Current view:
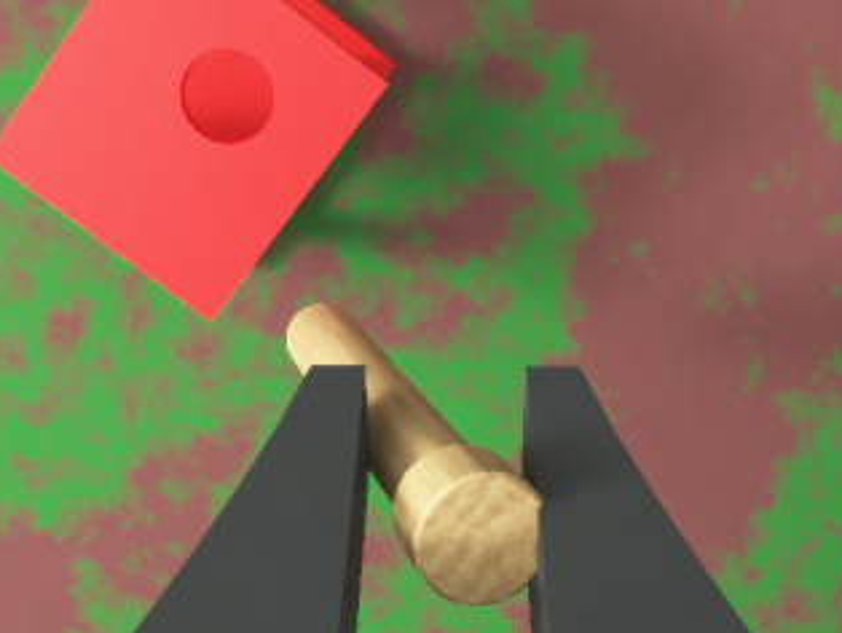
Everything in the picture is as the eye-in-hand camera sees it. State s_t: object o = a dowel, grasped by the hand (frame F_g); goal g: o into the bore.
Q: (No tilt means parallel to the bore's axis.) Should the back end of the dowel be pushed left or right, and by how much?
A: Left, 14.2°

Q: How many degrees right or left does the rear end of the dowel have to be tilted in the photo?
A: 14.2° left.

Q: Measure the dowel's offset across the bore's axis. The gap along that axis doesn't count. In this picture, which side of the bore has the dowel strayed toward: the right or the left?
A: It has strayed toward the right.

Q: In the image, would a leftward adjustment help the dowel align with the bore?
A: Yes

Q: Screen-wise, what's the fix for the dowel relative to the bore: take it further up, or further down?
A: Take it further up on the screen.
